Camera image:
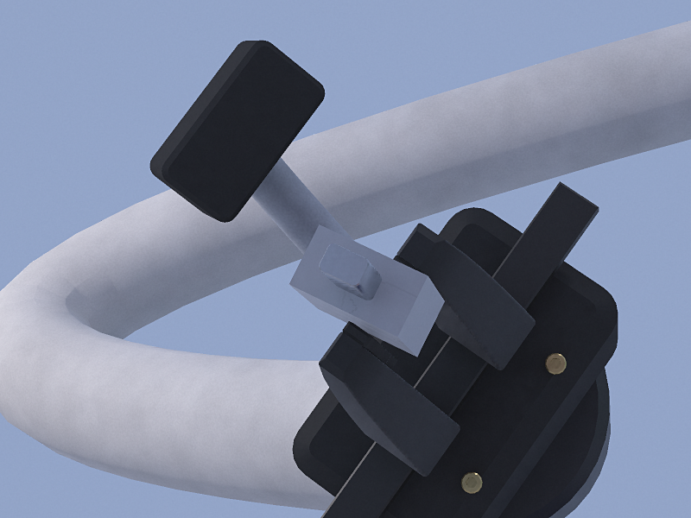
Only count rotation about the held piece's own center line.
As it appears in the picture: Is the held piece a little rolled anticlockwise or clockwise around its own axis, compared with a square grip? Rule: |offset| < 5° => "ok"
Anticlockwise

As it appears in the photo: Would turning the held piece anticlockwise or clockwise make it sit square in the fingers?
Clockwise
